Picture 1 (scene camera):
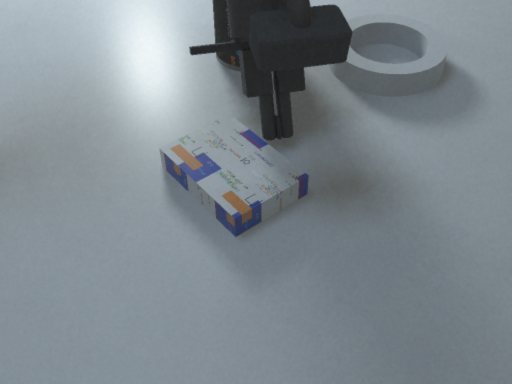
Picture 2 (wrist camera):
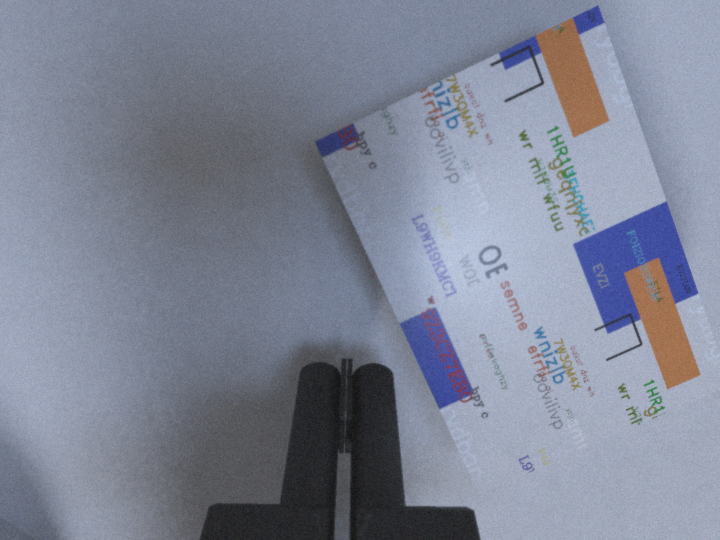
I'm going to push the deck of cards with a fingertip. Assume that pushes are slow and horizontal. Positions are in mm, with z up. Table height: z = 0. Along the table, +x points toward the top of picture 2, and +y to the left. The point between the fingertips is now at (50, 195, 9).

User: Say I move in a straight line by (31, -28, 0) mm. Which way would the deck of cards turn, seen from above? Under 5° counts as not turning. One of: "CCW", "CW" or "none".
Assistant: CW

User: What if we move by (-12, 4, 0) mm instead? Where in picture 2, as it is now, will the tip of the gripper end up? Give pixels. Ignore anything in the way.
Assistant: (332, 416)
